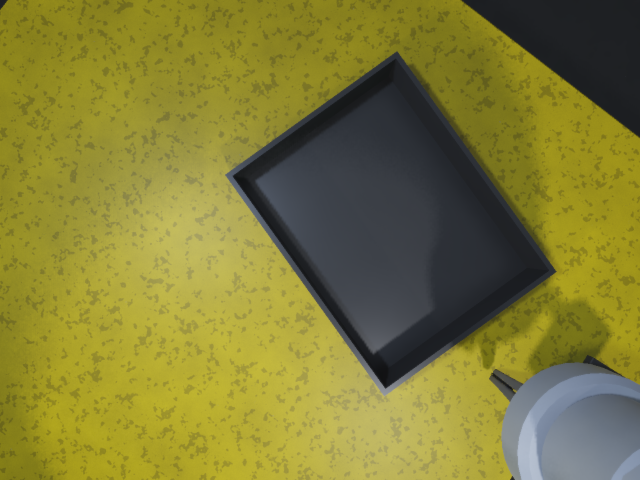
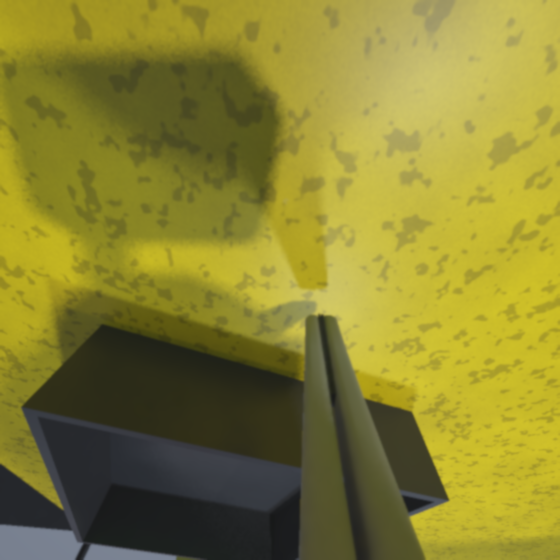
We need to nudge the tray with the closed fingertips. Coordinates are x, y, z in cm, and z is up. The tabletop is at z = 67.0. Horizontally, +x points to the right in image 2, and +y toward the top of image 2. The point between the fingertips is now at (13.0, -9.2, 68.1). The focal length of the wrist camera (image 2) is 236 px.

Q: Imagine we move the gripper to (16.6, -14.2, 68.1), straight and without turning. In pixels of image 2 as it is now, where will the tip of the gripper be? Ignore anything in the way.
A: (389, 405)

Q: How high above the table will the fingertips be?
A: 1.1 cm

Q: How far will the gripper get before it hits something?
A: All the way

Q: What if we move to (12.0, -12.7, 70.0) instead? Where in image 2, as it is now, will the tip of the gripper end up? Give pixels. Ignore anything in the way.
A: (287, 427)
